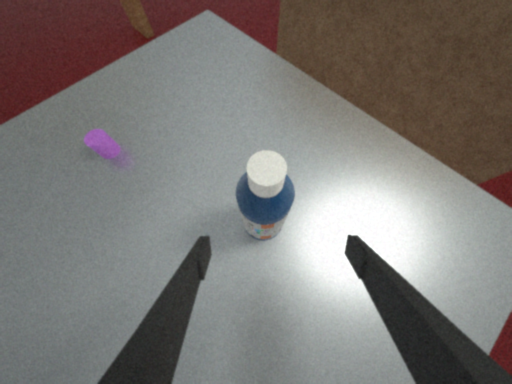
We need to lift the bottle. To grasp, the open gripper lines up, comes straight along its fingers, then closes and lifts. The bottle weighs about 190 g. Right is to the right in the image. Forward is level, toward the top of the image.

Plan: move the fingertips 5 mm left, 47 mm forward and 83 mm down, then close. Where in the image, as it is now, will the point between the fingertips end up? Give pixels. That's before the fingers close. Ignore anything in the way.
(263, 207)

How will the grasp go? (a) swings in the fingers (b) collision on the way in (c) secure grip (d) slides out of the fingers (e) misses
c
